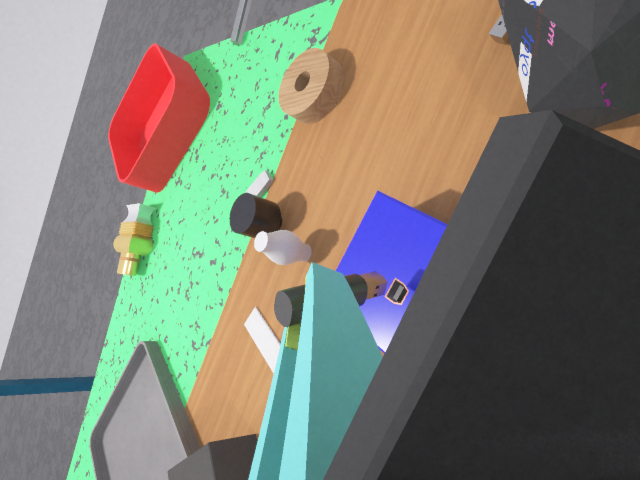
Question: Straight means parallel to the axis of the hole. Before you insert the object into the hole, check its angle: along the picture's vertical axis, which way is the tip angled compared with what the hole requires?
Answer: Up

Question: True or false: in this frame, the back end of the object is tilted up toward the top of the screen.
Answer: False

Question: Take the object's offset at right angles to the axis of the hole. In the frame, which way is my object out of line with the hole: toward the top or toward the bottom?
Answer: top

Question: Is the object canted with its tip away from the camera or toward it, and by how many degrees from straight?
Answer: Tip toward the camera, 8°

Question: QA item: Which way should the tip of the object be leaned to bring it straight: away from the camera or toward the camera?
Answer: The tip should be leaned 8° away from the camera.

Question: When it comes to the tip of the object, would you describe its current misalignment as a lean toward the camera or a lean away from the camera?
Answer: Toward
